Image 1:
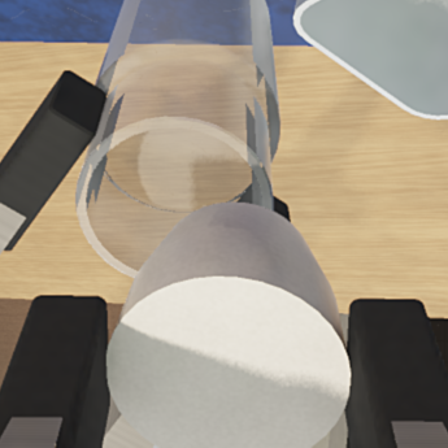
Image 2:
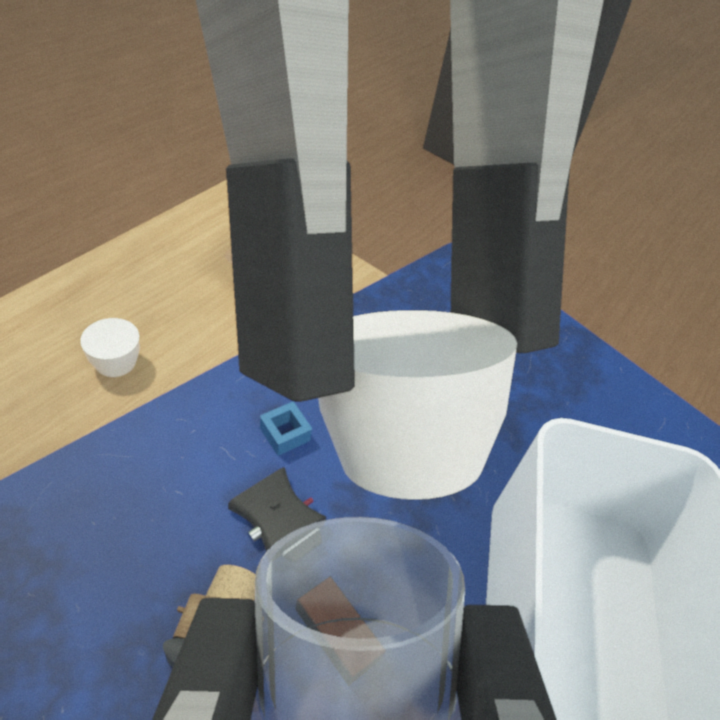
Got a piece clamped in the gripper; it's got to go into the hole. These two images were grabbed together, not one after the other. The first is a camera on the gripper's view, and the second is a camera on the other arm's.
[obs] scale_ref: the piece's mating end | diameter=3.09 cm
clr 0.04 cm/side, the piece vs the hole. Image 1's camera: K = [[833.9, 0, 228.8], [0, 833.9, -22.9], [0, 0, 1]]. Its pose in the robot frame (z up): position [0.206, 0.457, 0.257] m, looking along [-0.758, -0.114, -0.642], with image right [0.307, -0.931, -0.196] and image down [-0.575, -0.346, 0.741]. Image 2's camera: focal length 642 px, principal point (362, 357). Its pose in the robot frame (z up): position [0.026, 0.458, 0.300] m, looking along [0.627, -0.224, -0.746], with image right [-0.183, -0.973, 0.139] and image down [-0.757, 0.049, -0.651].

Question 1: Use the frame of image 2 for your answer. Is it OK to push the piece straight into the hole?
Not yet. Swing the piece's tail end 2 degrees right and 3 degrees away from the camera, pivoting on its leading end. Move the piece 8 mm left and 8 mm toward the camera. Then guide it straight in.
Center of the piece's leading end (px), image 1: (236, 266)
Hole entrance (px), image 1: (174, 205)
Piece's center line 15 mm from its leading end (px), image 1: (230, 337)
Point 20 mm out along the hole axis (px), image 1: (165, 281)
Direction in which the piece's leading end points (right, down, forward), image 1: [0.07, -0.34, 0.94]
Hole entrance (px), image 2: (359, 572)
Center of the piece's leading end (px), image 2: (411, 460)
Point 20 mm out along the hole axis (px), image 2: (362, 466)
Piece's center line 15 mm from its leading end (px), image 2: (412, 380)
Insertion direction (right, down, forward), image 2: [-0.02, 0.95, 0.30]
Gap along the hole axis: 18 mm
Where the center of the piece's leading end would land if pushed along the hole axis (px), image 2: (407, 548)
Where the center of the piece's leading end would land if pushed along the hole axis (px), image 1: (236, 201)
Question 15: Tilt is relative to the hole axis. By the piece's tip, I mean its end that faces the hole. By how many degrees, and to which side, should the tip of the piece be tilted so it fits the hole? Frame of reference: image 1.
3° to the left
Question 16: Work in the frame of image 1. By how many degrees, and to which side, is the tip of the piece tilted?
3° to the right
